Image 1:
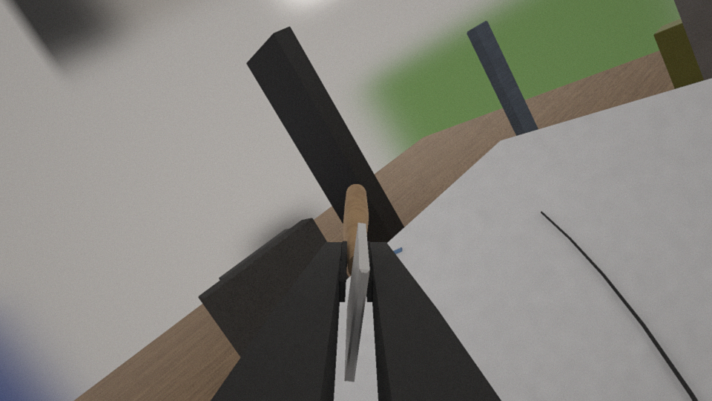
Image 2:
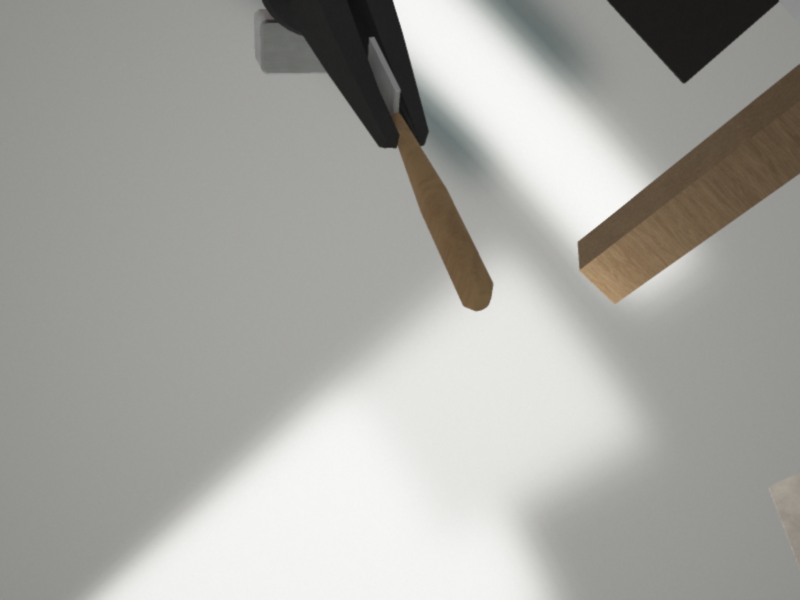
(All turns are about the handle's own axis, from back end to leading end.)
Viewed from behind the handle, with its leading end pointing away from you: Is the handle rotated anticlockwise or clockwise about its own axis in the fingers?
Clockwise
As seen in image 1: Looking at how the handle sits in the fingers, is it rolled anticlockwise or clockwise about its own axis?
Clockwise
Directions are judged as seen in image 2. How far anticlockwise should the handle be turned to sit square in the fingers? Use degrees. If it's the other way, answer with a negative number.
-7.0
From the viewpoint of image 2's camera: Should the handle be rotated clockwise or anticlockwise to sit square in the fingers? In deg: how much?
Clockwise, 7.0 deg
